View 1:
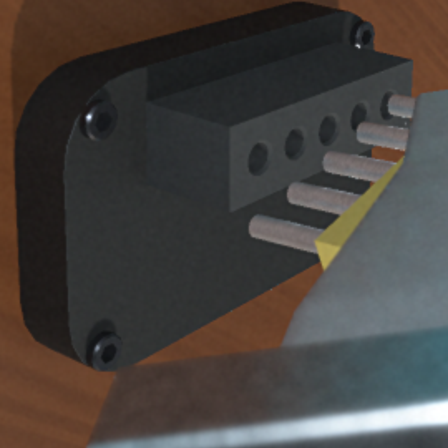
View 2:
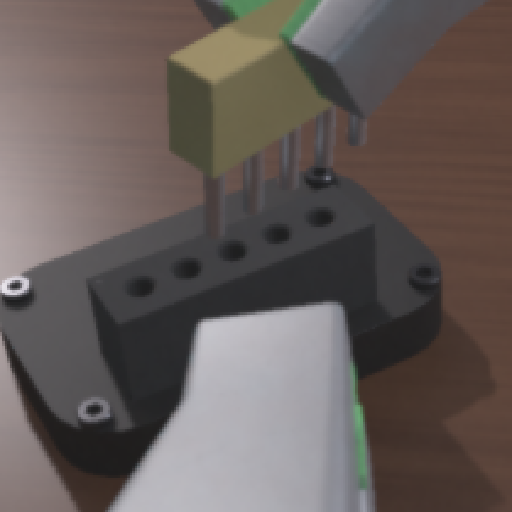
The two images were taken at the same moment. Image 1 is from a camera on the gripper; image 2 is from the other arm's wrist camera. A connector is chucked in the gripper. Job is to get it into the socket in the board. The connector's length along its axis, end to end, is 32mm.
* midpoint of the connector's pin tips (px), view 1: (330, 161)
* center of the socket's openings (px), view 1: (329, 129)
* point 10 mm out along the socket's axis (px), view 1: (381, 144)
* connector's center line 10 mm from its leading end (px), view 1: (384, 172)
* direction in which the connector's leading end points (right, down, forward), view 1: [-0.83, -0.09, 0.55]
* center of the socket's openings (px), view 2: (232, 250)
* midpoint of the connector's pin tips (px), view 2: (288, 184)
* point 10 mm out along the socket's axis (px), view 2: (226, 200)
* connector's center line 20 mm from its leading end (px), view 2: (292, 80)
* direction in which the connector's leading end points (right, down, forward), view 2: [-0.02, 0.75, 0.66]
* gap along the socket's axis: 8.6 mm
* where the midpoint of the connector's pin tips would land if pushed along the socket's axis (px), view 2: (291, 227)
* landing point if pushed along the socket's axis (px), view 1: (284, 147)
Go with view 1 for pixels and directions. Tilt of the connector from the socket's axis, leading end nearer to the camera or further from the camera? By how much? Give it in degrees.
5.0° further
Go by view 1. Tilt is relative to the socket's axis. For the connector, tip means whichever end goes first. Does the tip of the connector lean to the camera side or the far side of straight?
It leans to the far side, by 5.0°.
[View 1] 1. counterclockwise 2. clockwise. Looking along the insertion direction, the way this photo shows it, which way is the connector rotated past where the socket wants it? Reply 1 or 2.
1
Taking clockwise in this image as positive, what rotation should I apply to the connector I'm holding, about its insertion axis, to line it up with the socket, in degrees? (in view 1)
+17.5°
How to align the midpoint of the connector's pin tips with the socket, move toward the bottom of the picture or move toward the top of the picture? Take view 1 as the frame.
up
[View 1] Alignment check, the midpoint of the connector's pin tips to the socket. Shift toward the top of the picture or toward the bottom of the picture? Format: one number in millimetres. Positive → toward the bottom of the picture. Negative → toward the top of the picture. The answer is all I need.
-4.5
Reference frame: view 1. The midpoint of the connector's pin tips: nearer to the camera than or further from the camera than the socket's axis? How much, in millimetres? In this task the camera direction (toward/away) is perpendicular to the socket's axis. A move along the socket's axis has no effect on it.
9.8 mm nearer
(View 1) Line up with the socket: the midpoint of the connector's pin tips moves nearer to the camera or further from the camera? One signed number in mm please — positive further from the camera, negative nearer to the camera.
9.8
